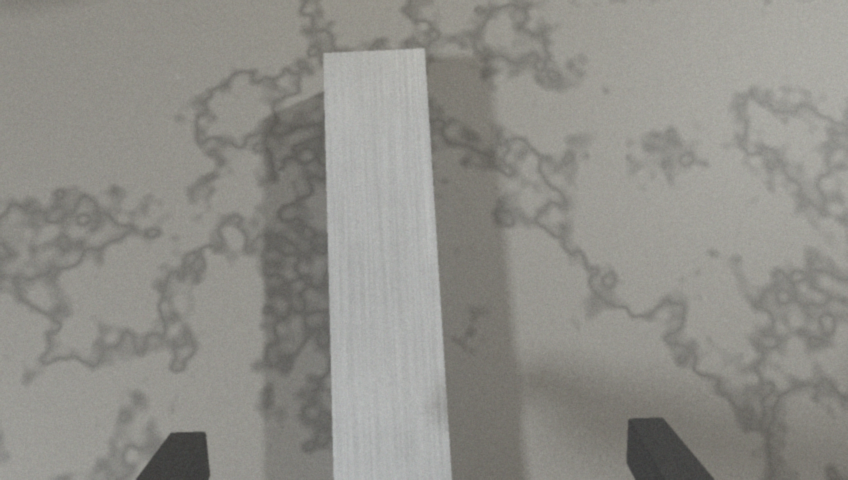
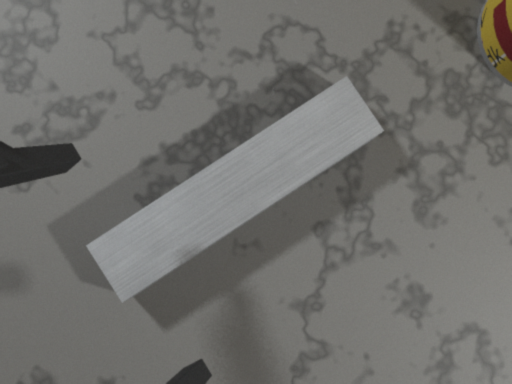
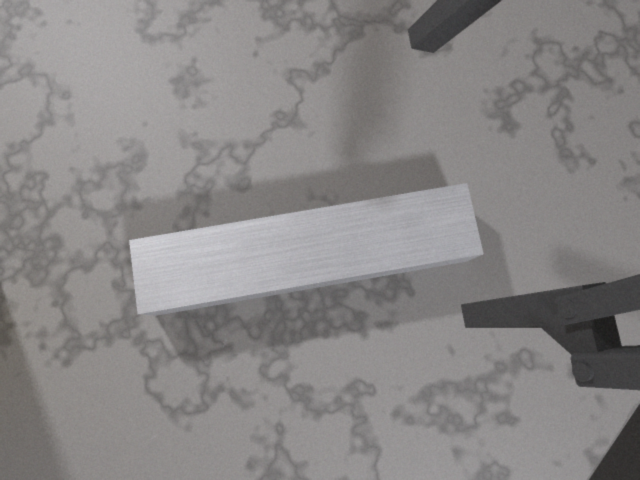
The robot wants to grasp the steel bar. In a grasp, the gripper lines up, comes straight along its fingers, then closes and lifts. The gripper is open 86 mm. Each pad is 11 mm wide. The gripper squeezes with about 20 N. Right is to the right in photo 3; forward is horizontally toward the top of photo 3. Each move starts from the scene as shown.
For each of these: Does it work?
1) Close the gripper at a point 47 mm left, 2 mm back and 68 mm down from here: Yes.
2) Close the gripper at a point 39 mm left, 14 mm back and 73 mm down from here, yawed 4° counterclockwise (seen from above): Yes.
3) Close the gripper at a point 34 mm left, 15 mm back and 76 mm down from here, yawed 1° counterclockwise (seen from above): Yes.
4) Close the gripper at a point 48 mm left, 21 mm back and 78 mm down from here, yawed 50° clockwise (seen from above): No.
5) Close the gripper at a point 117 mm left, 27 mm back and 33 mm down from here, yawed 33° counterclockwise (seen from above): No.
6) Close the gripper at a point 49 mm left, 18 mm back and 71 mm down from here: Yes.
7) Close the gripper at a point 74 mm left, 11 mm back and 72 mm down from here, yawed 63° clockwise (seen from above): No.
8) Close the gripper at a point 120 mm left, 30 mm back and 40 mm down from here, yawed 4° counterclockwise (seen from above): No.
